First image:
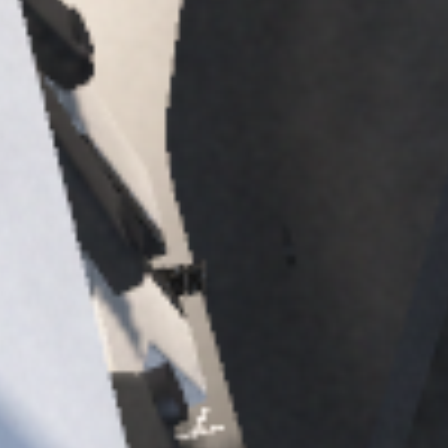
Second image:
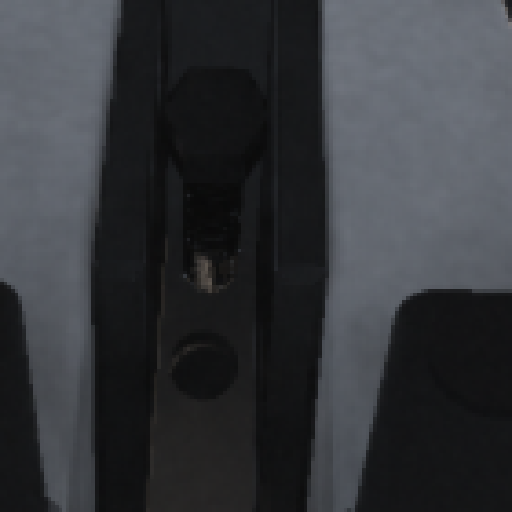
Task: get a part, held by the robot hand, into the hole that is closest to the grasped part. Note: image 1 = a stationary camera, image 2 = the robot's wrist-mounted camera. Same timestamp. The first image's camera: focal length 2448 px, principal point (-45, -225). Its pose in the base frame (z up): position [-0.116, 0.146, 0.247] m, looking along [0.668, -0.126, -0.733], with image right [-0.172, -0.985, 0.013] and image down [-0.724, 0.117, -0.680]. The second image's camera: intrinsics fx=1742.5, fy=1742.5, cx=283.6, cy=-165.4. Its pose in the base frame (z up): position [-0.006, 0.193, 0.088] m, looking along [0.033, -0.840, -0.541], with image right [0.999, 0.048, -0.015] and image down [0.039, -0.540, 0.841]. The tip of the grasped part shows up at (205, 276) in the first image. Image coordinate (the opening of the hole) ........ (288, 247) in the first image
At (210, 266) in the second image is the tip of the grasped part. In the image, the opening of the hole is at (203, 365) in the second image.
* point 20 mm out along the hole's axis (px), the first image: (66, 279)
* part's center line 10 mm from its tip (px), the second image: (213, 192)
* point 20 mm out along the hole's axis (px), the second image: (208, 242)
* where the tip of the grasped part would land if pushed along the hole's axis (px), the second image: (208, 308)
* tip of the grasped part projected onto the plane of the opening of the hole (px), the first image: (283, 265)

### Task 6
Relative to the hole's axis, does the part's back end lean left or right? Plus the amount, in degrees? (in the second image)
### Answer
0°

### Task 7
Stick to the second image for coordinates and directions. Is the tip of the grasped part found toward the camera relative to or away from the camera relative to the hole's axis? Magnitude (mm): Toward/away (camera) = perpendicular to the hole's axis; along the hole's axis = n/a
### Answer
away, 3.2 mm

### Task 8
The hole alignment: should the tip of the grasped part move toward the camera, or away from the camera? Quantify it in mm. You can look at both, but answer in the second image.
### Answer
toward, 3.2 mm

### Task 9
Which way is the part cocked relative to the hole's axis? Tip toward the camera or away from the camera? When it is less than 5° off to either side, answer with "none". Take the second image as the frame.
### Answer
none
